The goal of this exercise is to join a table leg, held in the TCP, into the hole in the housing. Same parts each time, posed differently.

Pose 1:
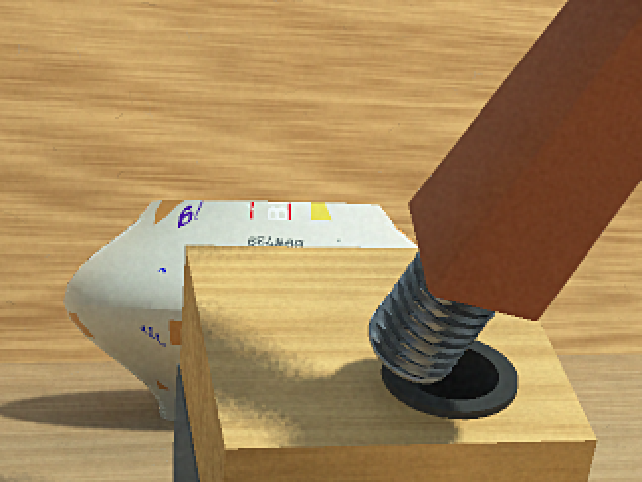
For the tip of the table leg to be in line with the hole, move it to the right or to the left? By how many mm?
7.7 mm right
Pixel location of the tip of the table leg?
(407, 347)
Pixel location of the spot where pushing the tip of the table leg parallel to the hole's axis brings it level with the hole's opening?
(404, 374)

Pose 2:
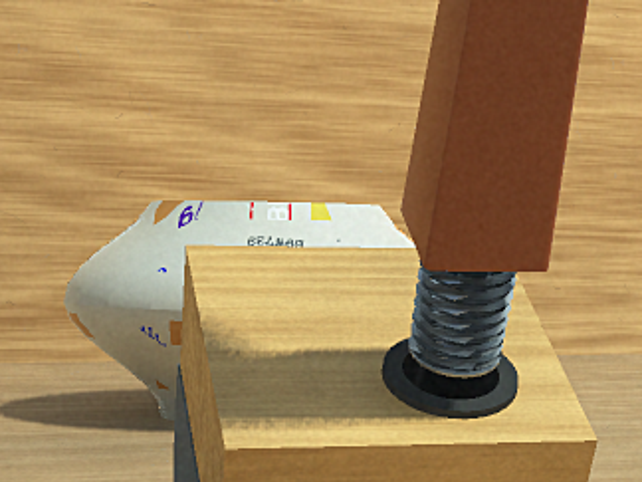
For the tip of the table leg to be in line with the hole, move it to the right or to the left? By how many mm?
0.0 mm
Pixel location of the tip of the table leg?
(454, 353)
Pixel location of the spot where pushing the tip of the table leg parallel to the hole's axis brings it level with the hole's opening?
(451, 371)

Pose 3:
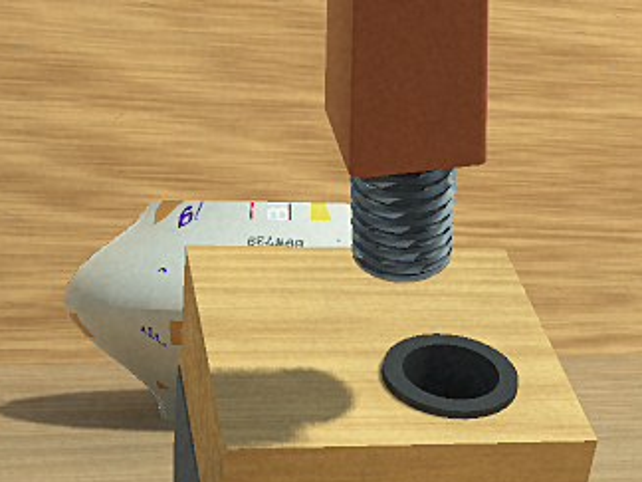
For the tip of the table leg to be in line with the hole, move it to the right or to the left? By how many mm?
10.7 mm right
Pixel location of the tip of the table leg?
(401, 254)
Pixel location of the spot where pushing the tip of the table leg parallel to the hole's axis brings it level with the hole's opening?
(384, 381)

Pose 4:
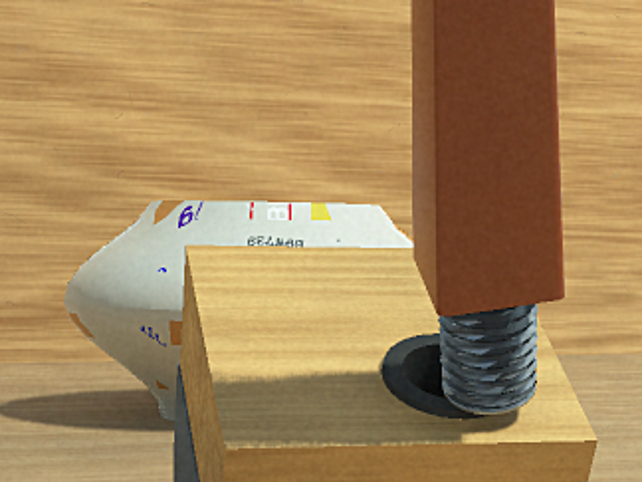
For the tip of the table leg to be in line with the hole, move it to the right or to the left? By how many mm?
6.8 mm left
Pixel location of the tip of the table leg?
(489, 389)
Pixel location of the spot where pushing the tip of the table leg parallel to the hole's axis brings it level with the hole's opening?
(488, 396)

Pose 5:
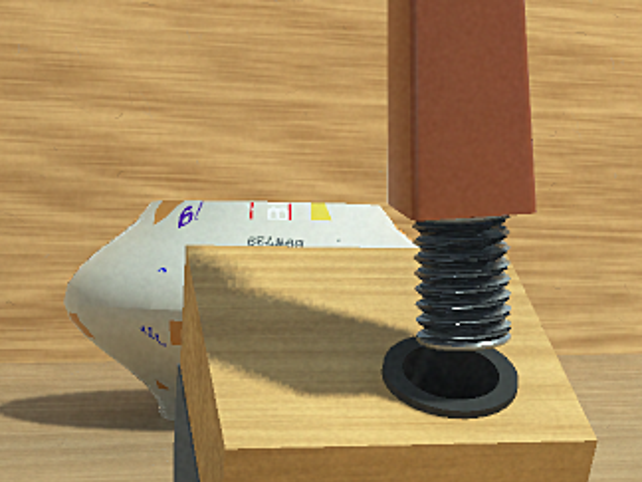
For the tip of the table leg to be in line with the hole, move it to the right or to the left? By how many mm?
1.3 mm left
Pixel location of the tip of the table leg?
(464, 340)
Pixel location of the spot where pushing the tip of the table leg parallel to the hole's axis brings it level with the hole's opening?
(458, 376)

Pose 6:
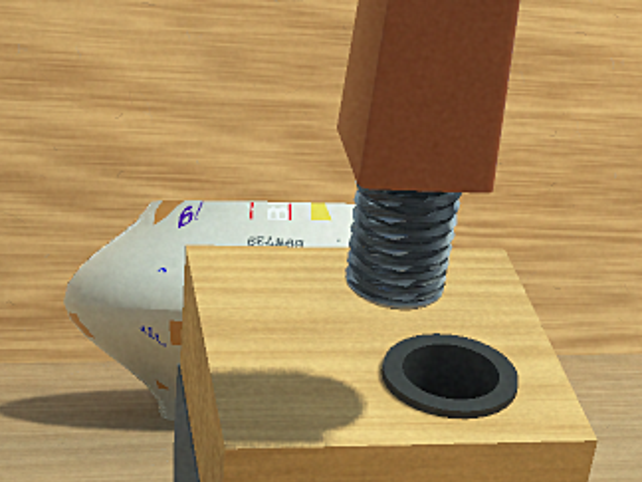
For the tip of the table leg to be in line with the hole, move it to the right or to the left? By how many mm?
11.2 mm right
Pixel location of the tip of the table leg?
(394, 285)
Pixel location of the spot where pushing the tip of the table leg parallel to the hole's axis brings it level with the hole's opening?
(379, 390)

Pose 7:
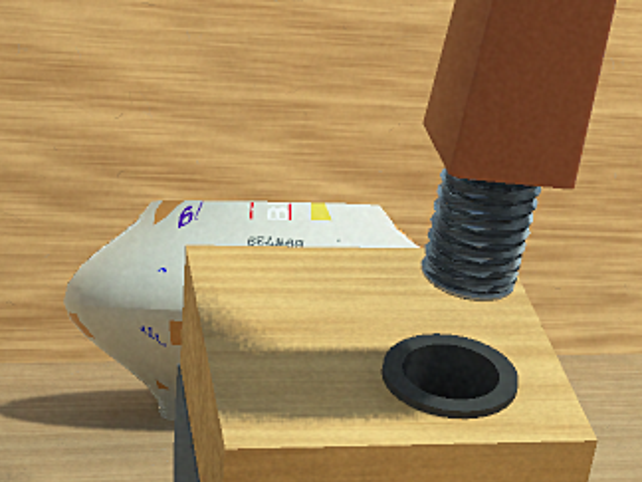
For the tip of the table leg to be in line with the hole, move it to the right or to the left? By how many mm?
0.1 mm left
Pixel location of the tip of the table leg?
(467, 278)
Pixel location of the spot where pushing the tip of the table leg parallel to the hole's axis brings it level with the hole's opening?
(451, 370)

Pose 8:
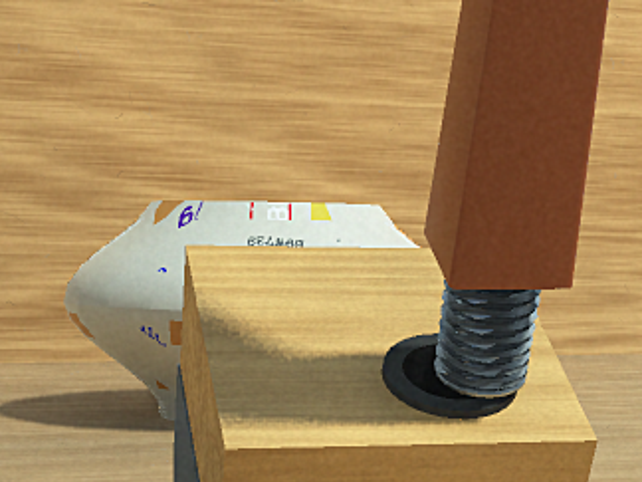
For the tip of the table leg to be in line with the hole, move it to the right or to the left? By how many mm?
4.8 mm left
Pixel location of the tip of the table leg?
(479, 374)
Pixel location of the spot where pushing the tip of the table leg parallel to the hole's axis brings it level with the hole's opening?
(479, 379)
